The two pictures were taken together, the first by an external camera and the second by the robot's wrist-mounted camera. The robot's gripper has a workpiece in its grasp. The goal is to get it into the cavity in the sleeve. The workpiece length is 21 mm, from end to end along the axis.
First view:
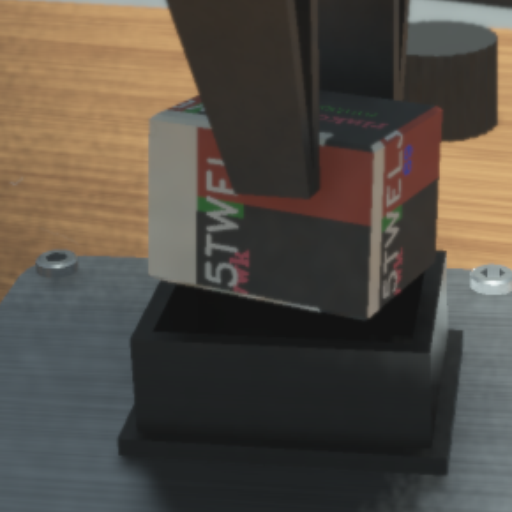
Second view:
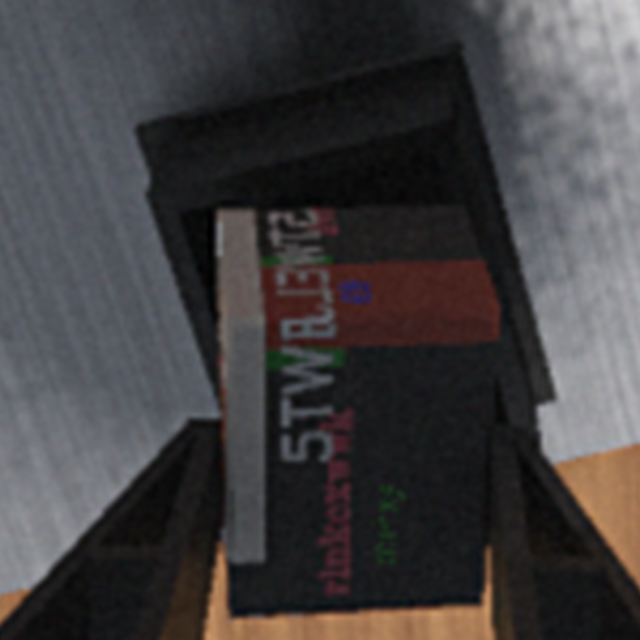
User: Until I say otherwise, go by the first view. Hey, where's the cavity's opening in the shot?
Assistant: [295, 293]
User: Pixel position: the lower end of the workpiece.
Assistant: [293, 272]
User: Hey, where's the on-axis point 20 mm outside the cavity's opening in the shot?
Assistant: [288, 146]
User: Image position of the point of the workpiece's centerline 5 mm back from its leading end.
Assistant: [294, 234]
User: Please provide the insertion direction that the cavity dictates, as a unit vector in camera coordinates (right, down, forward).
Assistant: [0.06, 0.95, 0.32]
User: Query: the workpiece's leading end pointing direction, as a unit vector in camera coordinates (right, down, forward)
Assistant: [-0.01, 0.97, 0.24]
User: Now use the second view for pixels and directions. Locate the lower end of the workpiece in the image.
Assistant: [339, 348]
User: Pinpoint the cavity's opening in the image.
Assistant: [350, 328]
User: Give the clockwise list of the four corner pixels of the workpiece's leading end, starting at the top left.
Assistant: [224, 214], [457, 208], [446, 472], [227, 482]
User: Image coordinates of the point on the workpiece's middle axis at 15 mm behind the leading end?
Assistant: [354, 432]
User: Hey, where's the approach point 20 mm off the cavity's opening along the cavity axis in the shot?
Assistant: [346, 436]
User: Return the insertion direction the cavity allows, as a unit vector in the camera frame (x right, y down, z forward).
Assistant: [-0.02, -0.36, 0.93]
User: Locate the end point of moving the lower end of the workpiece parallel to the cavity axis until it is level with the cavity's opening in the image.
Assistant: [340, 331]
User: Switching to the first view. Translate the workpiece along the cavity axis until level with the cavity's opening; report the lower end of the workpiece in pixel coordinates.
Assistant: [294, 296]
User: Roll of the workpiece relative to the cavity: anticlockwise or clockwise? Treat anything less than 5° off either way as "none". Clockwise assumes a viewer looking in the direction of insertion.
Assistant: clockwise
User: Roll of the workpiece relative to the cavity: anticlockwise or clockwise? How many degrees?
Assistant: 16° clockwise
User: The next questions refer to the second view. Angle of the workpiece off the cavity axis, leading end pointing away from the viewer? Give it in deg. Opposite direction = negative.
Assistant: -1
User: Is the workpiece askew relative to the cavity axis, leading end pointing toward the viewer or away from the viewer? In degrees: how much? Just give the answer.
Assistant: 1° toward
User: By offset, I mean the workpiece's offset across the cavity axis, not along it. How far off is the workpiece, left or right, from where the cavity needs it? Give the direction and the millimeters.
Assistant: 0.9 mm left
